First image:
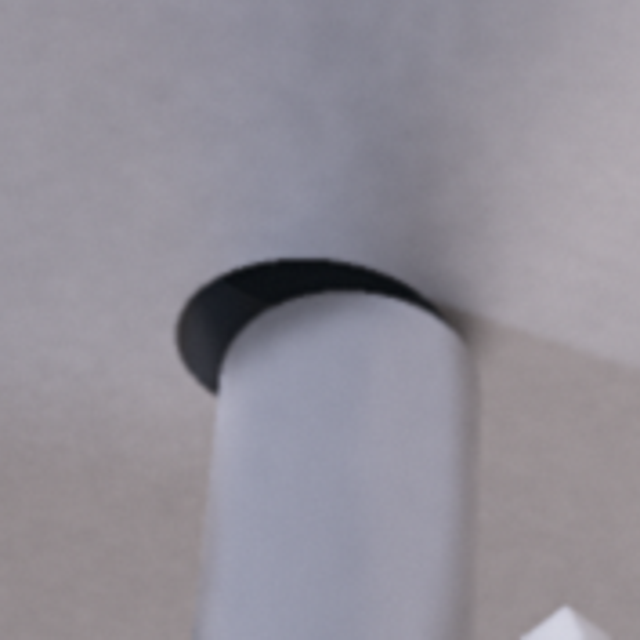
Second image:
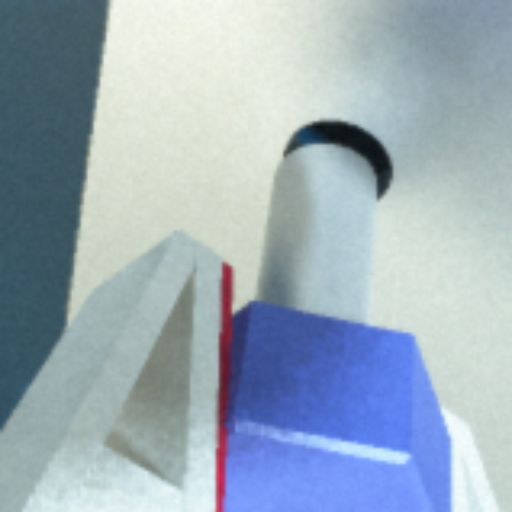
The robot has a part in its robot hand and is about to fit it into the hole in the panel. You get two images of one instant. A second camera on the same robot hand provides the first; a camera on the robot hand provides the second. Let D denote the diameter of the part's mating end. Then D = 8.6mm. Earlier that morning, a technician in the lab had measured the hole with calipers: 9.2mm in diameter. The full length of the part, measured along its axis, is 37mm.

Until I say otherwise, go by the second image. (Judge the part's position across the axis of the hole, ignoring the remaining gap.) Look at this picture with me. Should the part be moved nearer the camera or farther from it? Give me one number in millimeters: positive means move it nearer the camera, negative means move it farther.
+1 mm

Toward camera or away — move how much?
1 mm toward the camera.

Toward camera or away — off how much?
1 mm away from the camera.

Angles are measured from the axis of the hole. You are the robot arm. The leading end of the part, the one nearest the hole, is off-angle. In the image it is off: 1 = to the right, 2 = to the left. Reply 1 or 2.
2
